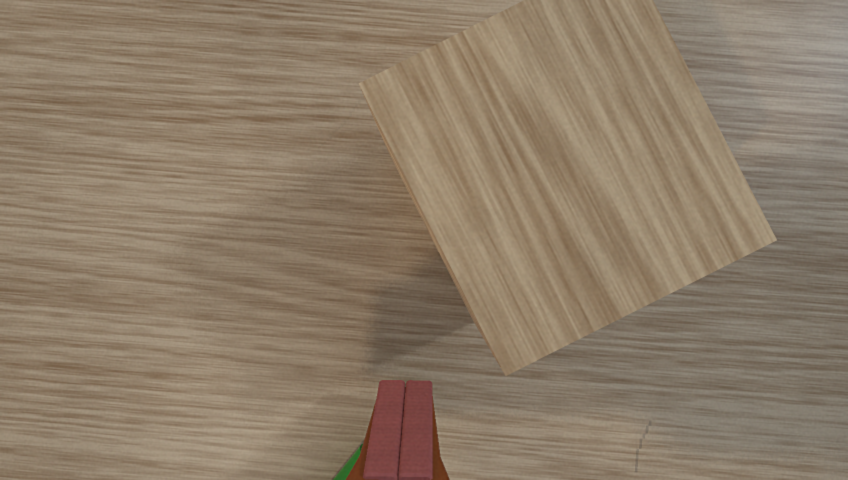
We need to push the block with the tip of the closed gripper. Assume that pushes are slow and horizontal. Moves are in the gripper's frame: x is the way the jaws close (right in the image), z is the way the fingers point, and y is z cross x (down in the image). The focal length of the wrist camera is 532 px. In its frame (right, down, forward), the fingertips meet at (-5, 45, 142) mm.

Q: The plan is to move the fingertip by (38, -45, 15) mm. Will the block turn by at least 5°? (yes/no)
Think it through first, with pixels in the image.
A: The push goes from (405, 407) to (550, 231).
In the image, it goes mostly up.
The center of mass is at (530, 184). Projected to the push's height, it's at (516, 192).
The push's line passes right of the center of mass.
Pushing up, right of the center of mass, turns it counterclockwise.
Answer: yes
